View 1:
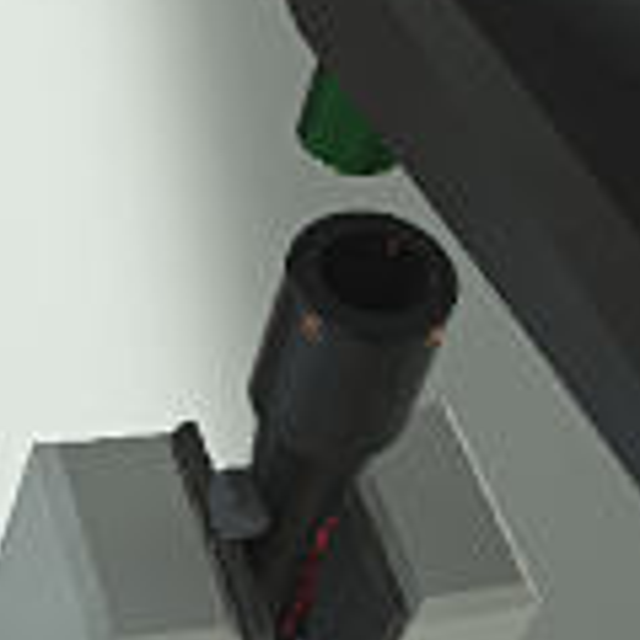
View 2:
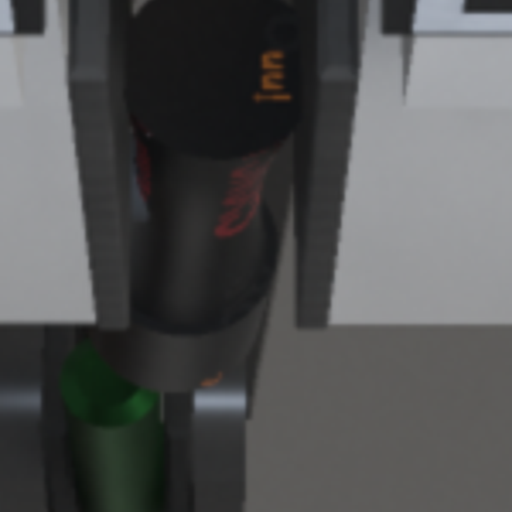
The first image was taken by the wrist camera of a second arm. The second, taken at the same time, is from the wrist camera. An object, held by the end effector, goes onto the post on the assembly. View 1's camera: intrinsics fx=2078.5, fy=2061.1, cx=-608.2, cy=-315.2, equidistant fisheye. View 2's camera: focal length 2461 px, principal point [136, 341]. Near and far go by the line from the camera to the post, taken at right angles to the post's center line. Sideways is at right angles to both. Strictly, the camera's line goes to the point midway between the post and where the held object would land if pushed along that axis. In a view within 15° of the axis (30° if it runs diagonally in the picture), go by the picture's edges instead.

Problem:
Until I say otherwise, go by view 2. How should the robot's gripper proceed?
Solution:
Tilt the object's tail end 4 deg left and 3 deg to the far side, pivoting on its leading end. Move the object 4.3 mm left and 0.7 mm to the near side. Then slide it straight on.
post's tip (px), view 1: [346, 152]
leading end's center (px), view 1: [374, 271]
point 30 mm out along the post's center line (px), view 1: [218, 491]
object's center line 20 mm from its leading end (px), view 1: [301, 472]
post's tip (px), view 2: [109, 374]
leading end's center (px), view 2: [171, 309]
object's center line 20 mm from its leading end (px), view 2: [193, 193]
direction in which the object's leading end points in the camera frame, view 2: [-0.05, 0.30, 0.95]
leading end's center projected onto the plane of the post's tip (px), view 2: [173, 358]
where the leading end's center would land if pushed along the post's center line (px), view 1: [416, 159]
